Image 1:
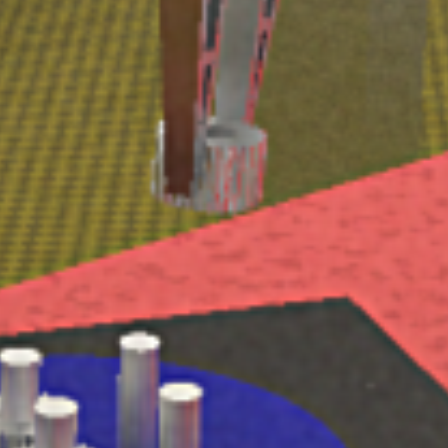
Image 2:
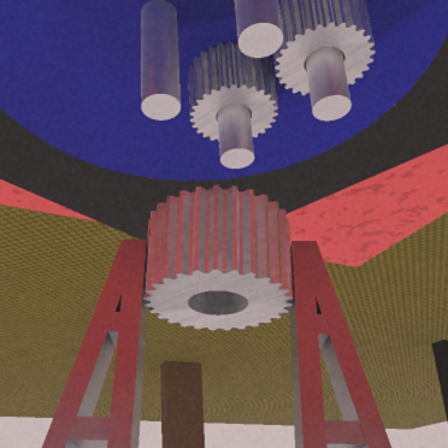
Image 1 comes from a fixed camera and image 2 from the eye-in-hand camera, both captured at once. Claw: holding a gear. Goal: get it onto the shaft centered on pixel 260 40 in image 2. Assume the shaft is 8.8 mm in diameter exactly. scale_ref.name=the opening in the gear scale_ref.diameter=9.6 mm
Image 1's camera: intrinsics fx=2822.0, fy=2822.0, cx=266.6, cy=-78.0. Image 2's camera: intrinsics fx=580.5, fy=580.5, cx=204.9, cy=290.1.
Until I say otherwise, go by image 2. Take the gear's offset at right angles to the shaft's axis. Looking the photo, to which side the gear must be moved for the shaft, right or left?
Right
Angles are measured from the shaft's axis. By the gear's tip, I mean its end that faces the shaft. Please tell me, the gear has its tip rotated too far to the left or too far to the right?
Too far to the right.
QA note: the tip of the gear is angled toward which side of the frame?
Right
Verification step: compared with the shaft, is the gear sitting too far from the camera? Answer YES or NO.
NO
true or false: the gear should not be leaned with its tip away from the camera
true
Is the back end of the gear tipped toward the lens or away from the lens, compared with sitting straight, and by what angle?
Toward the lens, 3°
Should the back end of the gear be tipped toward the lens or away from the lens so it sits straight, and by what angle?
Away from the lens, 3°
